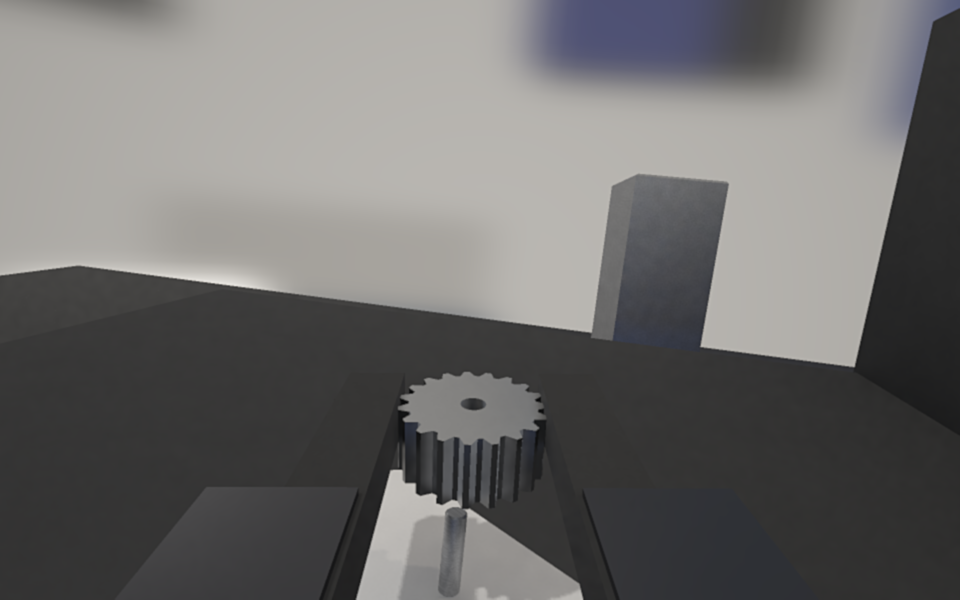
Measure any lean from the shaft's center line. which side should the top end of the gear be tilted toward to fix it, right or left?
right

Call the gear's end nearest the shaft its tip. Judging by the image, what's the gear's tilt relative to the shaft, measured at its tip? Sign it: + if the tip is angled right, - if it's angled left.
2.9°

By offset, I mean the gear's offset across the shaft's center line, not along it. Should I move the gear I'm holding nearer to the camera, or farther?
I should move it nearer.

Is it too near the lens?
No

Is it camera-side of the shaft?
No.

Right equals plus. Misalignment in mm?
2 mm

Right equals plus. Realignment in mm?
-2 mm

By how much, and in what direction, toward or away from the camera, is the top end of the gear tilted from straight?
7.2° toward the camera

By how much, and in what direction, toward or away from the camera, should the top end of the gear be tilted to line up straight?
7.2° away from the camera

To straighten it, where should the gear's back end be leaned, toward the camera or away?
It should be leaned away from the camera.
